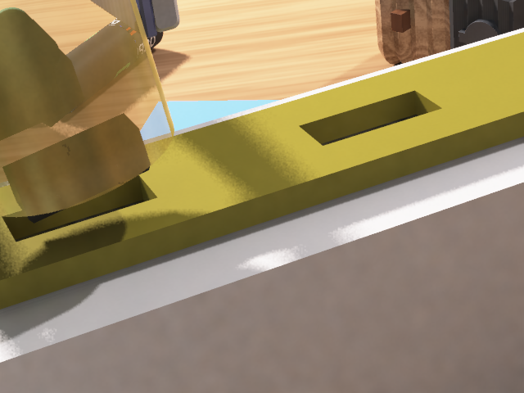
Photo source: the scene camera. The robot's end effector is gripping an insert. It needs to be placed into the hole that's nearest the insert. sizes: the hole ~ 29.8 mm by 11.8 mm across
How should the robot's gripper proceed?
Tilt the insert's top 7.1° right and 2.7° away from the camera, pivoting on its tip. Roll it 2.3° clockwise, as seen from its top. Move the insert 2.0 mm left and 4.7 mm away from the camera. Then push it straight in.

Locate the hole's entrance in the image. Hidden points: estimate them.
(79, 207)

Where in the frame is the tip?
(85, 188)

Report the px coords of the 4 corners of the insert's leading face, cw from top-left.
(22, 206), (134, 155), (149, 170), (34, 223)

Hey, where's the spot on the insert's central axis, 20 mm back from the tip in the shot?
(54, 102)

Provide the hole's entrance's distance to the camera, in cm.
24.6 cm

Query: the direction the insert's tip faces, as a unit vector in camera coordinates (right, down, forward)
[0.22, 0.81, 0.54]

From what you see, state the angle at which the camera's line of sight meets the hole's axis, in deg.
61.6

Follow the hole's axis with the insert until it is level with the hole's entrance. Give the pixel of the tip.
(91, 215)

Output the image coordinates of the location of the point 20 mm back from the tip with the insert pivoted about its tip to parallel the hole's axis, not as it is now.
(66, 96)
